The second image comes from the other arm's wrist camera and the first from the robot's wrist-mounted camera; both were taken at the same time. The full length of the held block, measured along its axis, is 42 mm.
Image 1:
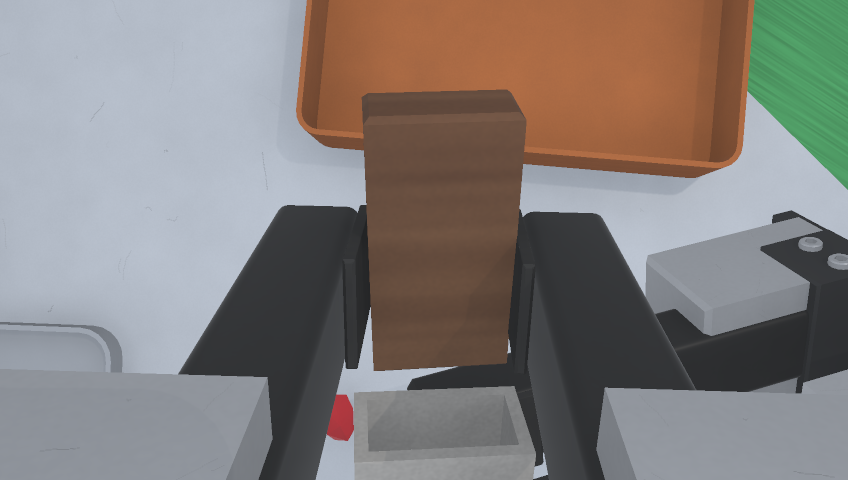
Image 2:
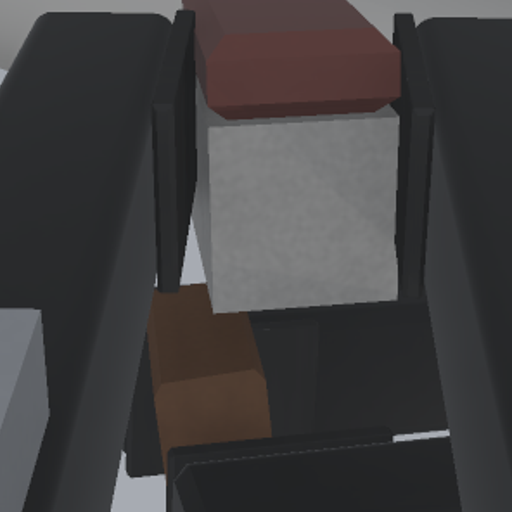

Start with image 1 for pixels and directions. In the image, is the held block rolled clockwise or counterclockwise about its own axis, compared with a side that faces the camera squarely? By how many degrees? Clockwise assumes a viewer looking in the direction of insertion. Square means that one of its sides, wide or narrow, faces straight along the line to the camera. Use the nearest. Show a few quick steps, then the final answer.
Across its tip, its midline runs from x=377, y=353 to x=495, y=346
Square to the camera, that would run from x=378, y=348 to x=496, y=351
So it's rolled about 7° counterclockwise
Answer: counterclockwise, 7 deg
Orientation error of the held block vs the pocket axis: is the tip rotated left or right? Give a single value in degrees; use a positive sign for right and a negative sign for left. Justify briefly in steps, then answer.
Tip at x=437, y=350
30 mm back along its center line: x=439, y=184
If it were straight, that would be at x=443, y=176
The difference has a component of 3.1 px left
At about 7.06 px/mm, that's 3.1 / 7.06 = 0.4 mm
Its back end leans asin(0.4 / 30) = 1° that way, so its tip points right
Answer: 1
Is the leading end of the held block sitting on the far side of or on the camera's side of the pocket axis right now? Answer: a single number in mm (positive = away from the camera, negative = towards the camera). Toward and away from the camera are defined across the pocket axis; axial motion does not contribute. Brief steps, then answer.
Image 1: tip at x=437, y=350, pocket at x=440, y=421
Image 2: tip at x=199, y=327, pocket at x=283, y=247
Let g be the gap along the axis, d the offset away from image 1's camera, and s the offset to the right in image 1
s ≈ -0.9 mm
In image 1 it looks 11.2 mm out along the axis: 0.76 g + 0.65 d = 11.2
In image 2 it looks -8.3 mm across the axis (right is positive): -0.96 d + 0.27 s = -8.3
Solving: g = 7.6 mm, d = 8.4 mm
Answer: 8.4
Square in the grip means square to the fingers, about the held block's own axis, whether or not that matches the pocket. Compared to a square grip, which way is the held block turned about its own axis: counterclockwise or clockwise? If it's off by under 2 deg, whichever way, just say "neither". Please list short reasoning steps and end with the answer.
Across its tip, its midline runs from x=377, y=353 to x=495, y=346
Square in the fingers, that would run from x=378, y=348 to x=496, y=351
So it's rolled about 7° counterclockwise
Answer: counterclockwise
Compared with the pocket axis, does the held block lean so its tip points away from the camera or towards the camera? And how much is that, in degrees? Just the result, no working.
away, 5 deg
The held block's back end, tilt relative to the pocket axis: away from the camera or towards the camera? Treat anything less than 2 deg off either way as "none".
towards
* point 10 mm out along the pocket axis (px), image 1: x=442, y=369
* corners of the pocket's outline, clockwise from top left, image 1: x=366, y=400, x=504, y=394, x=519, y=444, x=368, y=451
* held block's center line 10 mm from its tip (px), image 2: x=210, y=416
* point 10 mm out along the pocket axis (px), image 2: x=284, y=342
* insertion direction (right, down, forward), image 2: [-0.02, -0.96, -0.27]
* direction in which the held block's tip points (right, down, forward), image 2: [-0.10, -0.95, -0.31]
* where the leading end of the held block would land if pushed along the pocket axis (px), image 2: x=196, y=254
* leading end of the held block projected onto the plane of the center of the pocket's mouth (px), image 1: x=435, y=387
